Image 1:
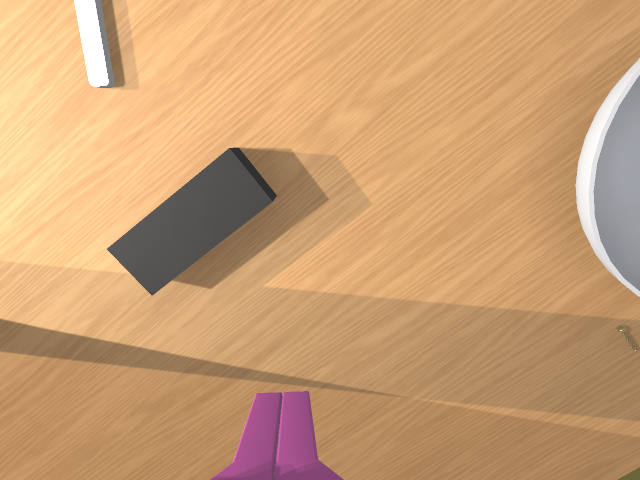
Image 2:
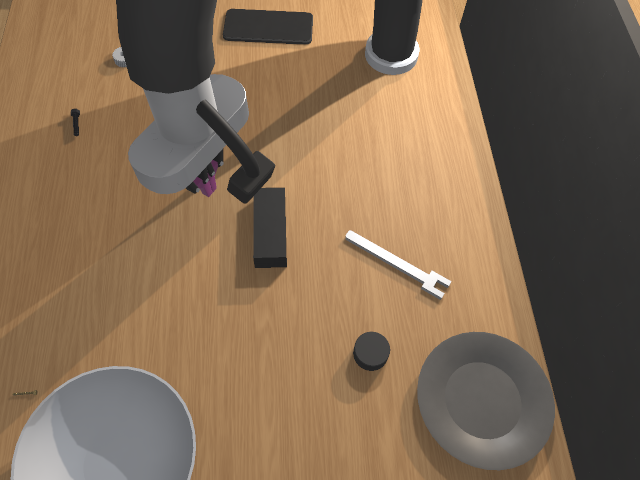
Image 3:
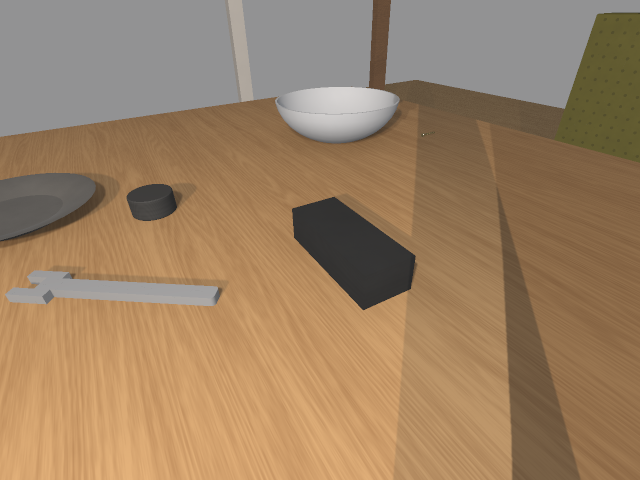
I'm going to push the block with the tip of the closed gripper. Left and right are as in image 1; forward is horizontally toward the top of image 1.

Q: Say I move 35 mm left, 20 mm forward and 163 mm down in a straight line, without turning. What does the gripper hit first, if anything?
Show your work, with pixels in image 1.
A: Path of the gripper's tip: (283, 406) to (249, 217)
Height above the table: 185 mm to 22 mm
After 159 mm, a finger hits the block at (240, 226).
Answer: The block
